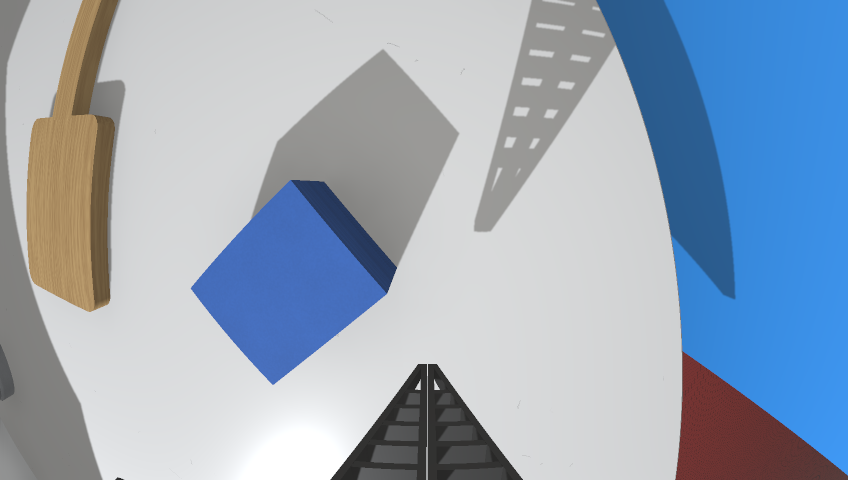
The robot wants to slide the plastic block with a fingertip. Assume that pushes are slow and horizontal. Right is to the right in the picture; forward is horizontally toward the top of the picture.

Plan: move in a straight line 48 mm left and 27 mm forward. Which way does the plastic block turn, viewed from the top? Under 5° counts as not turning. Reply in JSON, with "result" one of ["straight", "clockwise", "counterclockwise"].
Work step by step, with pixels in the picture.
The push goes from (427, 369) to (289, 293).
In the picture, it goes mostly left.
The center of mass is at (296, 278). Projected to the push's height, it's at (282, 288).
The push's line passes through the center of mass.
Pushing left, through the center of mass, slides it with almost no turn.
Answer: {"result": "straight"}

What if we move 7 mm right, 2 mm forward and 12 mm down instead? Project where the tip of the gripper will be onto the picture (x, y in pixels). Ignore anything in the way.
(446, 350)

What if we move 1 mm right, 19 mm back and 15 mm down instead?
(430, 392)

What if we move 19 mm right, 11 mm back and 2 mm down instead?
(478, 391)
